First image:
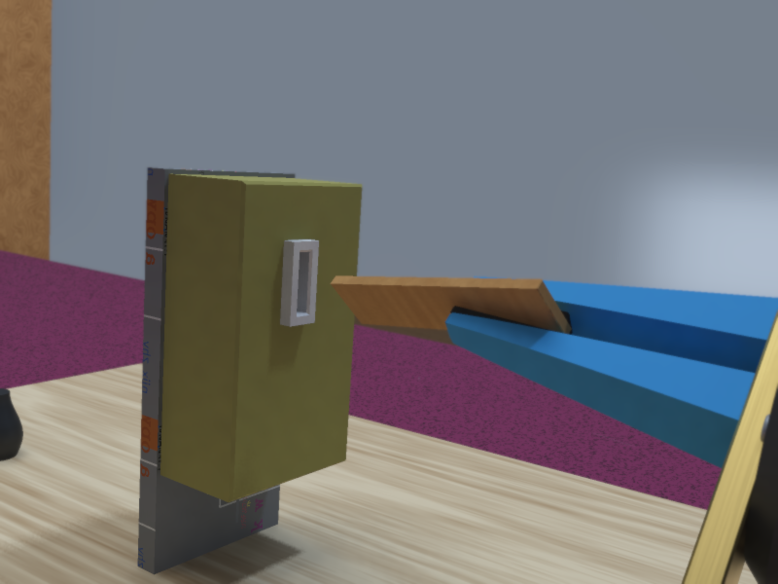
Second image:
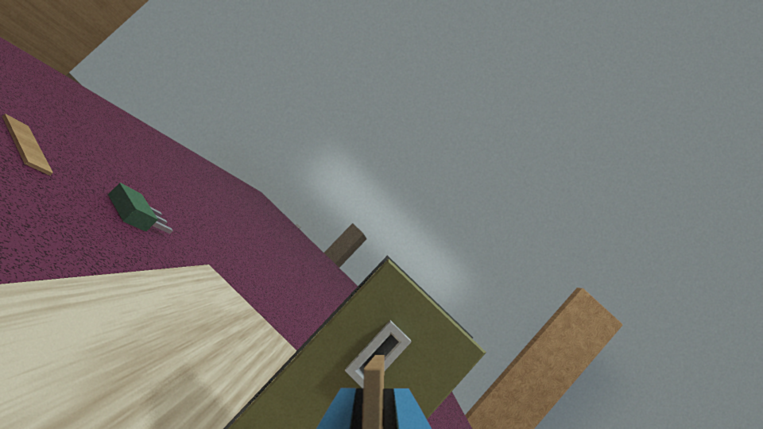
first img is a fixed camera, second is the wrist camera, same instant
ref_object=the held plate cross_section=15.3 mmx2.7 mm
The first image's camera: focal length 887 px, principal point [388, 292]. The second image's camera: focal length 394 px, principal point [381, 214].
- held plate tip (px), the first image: [348, 300]
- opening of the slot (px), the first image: [304, 283]
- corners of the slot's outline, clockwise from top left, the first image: [301, 252], [311, 251], [308, 313], [298, 314]
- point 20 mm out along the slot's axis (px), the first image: [363, 293]
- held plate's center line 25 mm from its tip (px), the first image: [418, 303]
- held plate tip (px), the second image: [379, 381]
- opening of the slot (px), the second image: [378, 356]
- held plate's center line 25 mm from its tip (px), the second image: [377, 391]
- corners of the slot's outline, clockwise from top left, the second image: [390, 334], [399, 342], [365, 378], [357, 370]
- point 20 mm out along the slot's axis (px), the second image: [377, 372]
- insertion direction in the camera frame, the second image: [0.00, 0.12, 0.99]
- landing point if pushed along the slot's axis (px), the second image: [379, 370]
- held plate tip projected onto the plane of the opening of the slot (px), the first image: [313, 293]
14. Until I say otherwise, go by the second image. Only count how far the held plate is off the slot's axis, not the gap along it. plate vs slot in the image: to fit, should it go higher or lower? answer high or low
high
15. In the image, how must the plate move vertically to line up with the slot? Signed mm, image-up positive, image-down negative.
+4.6 mm
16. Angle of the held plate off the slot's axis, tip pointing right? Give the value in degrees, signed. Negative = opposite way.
1
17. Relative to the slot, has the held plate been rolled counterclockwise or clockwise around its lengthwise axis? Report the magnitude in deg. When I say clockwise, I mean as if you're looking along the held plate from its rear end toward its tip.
counterclockwise, 43 degrees
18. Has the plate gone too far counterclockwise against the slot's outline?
Yes
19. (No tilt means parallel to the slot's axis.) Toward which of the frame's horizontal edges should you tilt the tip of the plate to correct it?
Toward the top edge
